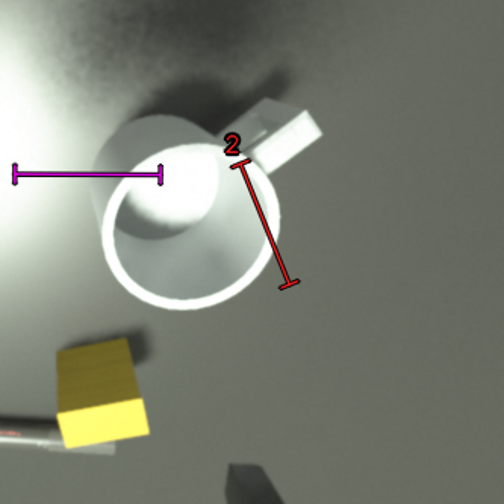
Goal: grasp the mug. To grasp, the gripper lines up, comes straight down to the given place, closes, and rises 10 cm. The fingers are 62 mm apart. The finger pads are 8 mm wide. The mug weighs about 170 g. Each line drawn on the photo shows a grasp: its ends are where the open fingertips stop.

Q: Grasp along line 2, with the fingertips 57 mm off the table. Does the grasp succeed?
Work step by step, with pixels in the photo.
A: Open fingertips: (240, 163) and (289, 284)
Way in: a finger hits the mug at (246, 171).
Answer: No
